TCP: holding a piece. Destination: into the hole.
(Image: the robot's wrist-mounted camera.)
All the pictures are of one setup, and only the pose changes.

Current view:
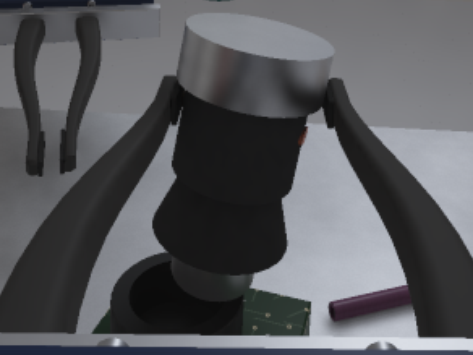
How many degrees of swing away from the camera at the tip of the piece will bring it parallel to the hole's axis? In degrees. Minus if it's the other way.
1
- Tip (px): (211, 273)
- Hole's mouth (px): (178, 291)
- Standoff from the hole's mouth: 4 mm

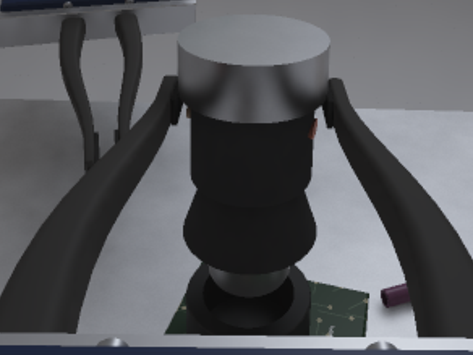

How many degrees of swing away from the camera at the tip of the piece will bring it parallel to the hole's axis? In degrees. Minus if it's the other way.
0
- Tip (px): (249, 267)
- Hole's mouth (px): (248, 290)
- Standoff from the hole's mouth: 8 mm

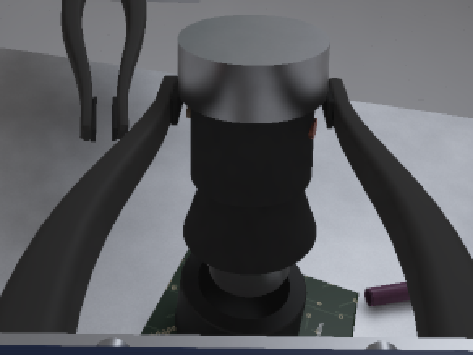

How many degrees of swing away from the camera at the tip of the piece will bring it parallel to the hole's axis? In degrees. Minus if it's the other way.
2
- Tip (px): (249, 267)
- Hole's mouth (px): (244, 279)
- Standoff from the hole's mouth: 3 mm

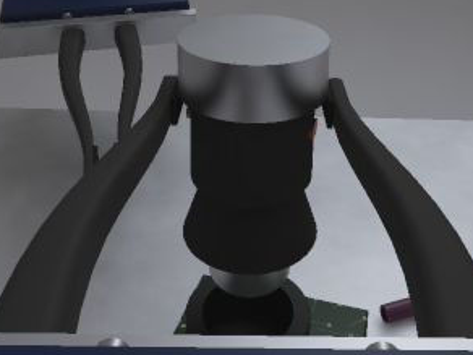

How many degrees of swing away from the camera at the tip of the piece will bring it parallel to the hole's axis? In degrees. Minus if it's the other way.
0
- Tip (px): (249, 268)
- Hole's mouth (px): (247, 309)
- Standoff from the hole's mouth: 15 mm

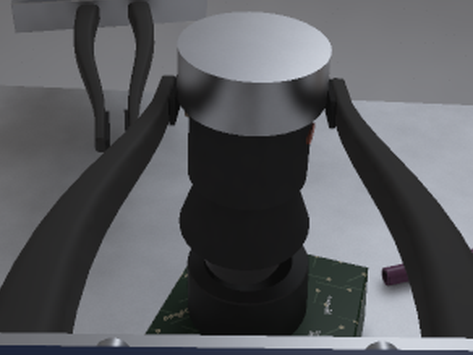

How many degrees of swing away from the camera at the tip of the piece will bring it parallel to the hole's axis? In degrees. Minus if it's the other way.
-7
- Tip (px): (242, 253)
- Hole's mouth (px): (248, 257)
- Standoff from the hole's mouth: 2 mm

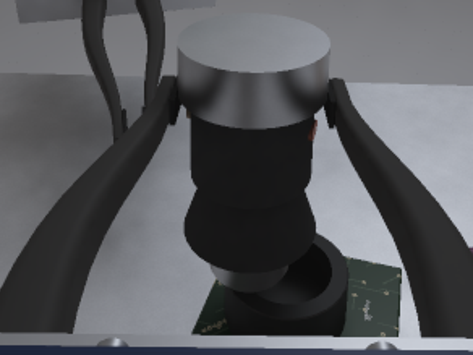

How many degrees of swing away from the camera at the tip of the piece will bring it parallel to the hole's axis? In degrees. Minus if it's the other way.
0
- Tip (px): (249, 262)
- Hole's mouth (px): (286, 267)
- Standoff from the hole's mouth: 2 mm
